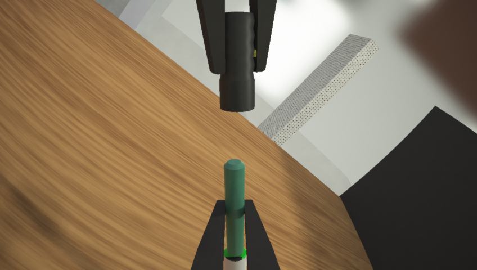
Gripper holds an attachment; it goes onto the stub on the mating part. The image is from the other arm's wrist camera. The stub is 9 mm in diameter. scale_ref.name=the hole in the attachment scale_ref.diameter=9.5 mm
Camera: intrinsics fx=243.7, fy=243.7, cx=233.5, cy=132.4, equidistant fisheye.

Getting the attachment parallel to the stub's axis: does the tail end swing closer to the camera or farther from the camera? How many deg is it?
0°
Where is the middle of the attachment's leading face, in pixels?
(237, 107)
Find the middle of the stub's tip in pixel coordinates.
(234, 161)
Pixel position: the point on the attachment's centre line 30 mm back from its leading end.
(236, 29)
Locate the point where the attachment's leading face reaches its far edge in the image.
(237, 104)
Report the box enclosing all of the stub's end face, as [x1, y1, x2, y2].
[227, 158, 241, 164]
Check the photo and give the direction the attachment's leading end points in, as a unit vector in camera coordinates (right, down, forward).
[0.01, 0.94, 0.33]
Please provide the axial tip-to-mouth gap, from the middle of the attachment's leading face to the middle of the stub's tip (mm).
23.4 mm
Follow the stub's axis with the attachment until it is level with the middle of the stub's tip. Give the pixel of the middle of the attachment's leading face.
(237, 162)
